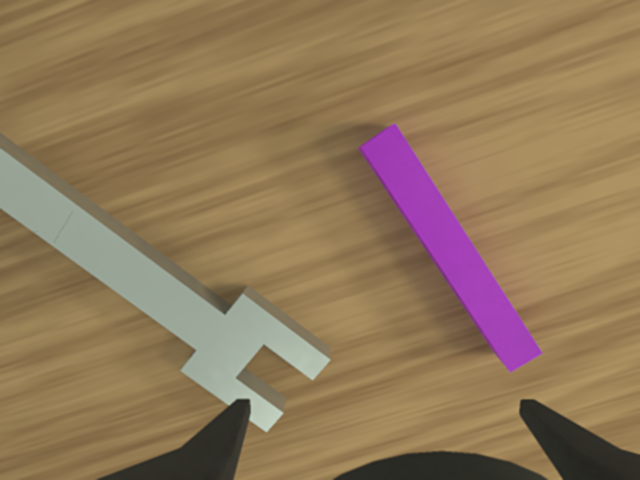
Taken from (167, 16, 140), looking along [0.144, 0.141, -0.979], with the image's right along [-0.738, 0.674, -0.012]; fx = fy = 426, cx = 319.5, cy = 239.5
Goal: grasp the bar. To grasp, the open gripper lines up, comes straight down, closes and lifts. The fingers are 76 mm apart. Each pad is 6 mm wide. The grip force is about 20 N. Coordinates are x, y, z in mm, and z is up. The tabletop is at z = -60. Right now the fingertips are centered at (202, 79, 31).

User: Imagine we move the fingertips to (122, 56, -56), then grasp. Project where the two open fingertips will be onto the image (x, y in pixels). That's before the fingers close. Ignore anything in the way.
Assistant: (375, 150) and (545, 149)

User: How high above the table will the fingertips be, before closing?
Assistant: 4 mm

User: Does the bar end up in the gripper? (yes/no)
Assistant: no
